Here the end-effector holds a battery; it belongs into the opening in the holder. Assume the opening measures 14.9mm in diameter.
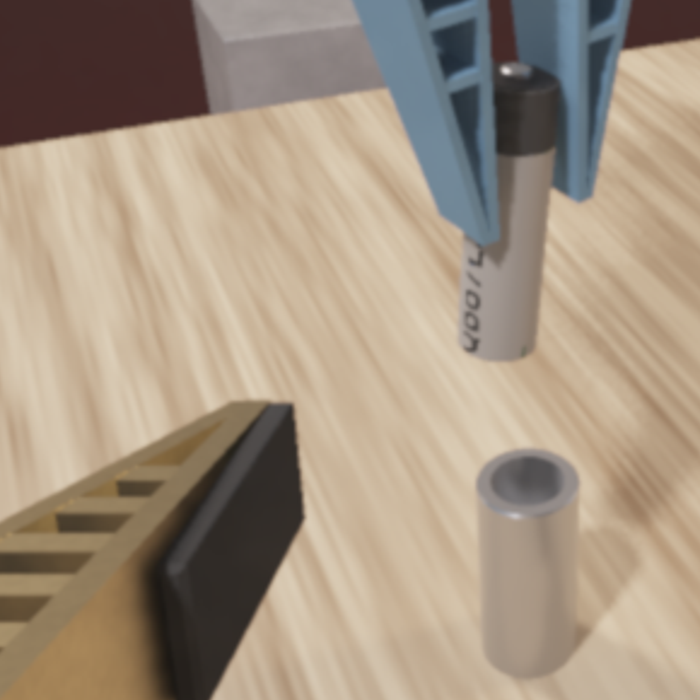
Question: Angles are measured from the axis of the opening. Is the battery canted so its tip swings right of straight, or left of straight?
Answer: Left
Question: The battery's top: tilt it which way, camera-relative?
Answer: Toward the camera.
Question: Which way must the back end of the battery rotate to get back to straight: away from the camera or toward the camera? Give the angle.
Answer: Toward the camera, 3°
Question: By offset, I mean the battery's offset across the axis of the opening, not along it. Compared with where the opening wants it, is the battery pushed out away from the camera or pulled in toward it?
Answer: Pulled in
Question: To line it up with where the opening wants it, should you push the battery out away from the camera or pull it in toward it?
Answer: Push out
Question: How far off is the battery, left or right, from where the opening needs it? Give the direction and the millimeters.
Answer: 5.4 mm left
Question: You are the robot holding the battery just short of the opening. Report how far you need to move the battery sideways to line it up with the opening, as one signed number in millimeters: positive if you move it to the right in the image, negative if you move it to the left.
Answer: +5.4 mm
